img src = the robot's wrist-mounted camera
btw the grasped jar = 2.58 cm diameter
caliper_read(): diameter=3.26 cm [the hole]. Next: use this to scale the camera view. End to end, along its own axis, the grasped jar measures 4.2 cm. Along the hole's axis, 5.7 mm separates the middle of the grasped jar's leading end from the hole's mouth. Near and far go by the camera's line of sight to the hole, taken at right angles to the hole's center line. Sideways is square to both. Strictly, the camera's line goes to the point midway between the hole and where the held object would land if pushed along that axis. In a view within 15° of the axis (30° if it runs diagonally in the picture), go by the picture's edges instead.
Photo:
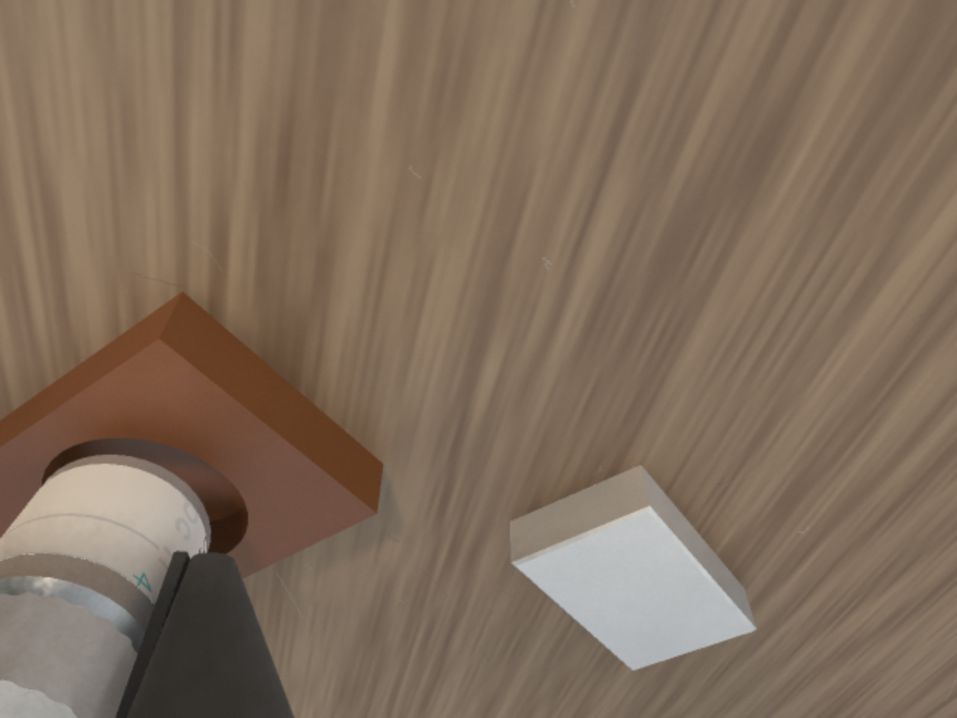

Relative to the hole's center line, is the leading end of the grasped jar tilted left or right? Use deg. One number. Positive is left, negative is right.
-4
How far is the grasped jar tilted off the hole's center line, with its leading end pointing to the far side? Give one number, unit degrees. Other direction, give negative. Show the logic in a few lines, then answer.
If it were straight, the grasped jar would be seen about 55° from end-on
It's seen about 41° from end-on
Its back end leans 55 - 41 = 14° to the near side, so its leading end points to the far side
=> 14
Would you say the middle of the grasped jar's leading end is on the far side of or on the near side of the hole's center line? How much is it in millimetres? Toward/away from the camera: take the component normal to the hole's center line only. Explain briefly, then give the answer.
Leading end at (128, 519), hole at (147, 507)
Gap along the axis ≈ 5.7 mm
Pushed straight in, it lands at (140, 490)
Its miss has a component of 14.0 px to the near side
Scale that way ≈ 3.82 px/mm
Offset = 14.0 / 3.82 = 3.7 mm
=> Near side, 3.7 mm
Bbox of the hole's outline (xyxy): [41, 438, 247, 566]
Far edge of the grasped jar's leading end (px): (106, 569)
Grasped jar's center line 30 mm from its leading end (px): (41, 671)
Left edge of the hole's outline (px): (43, 475)
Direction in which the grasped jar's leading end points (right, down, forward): [-0.06, -0.42, 0.91]
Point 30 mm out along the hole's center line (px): (74, 684)
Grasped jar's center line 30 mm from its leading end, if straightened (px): (46, 711)
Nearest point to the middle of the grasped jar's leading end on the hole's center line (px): (135, 535)
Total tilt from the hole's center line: 15°
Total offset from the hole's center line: 4.1 mm
